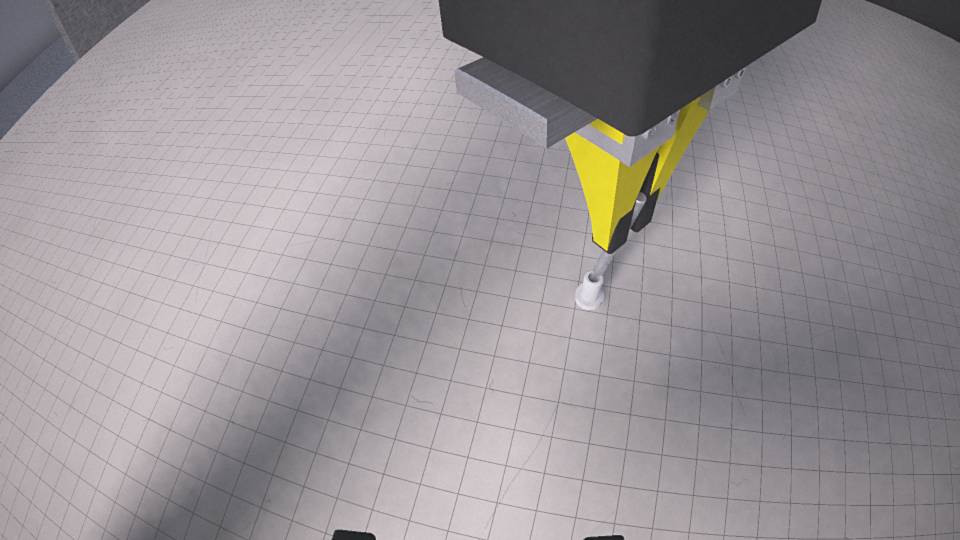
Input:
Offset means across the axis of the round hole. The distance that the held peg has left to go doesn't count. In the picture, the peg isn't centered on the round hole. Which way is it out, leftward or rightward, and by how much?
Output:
Rightward, 0.9 mm
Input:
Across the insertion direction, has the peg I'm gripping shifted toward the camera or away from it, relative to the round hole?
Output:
It has shifted away from the camera.
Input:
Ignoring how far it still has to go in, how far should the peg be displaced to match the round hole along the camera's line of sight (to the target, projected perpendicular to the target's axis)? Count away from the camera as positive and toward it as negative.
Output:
-2.5 mm
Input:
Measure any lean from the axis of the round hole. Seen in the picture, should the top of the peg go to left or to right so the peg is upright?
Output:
left
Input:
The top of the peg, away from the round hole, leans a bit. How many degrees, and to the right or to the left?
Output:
8° to the right
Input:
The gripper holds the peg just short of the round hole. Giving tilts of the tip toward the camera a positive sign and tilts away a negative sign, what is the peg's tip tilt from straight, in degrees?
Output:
-4°
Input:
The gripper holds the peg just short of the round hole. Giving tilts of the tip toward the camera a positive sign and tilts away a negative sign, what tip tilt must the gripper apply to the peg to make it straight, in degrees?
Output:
+4°
